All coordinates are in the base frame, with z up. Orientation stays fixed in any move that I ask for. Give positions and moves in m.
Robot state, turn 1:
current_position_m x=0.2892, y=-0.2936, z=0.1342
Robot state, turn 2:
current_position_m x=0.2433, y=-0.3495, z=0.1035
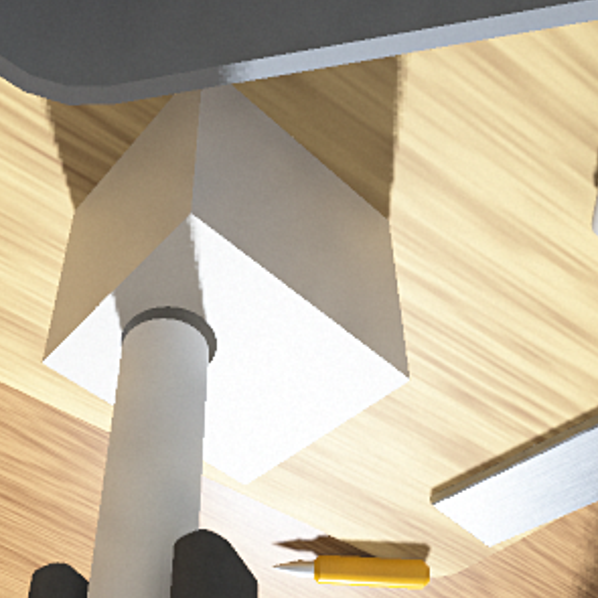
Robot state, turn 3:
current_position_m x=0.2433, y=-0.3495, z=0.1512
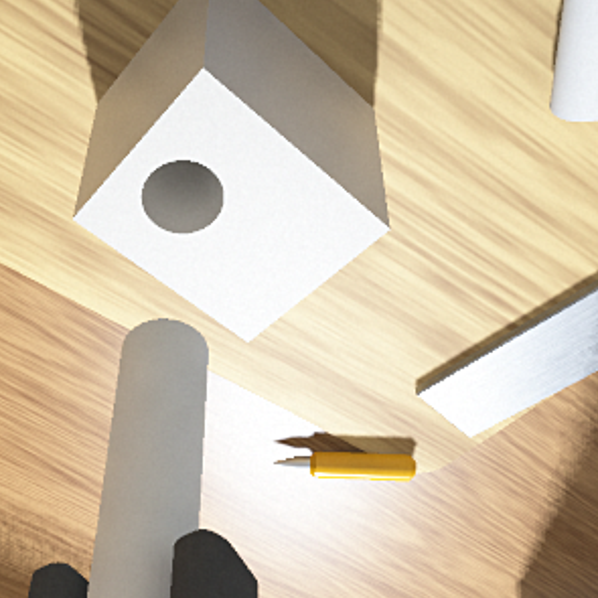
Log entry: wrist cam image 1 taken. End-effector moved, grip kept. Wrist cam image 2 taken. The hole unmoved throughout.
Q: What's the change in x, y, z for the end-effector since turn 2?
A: x=0.0000, y=0.0000, z=0.0477
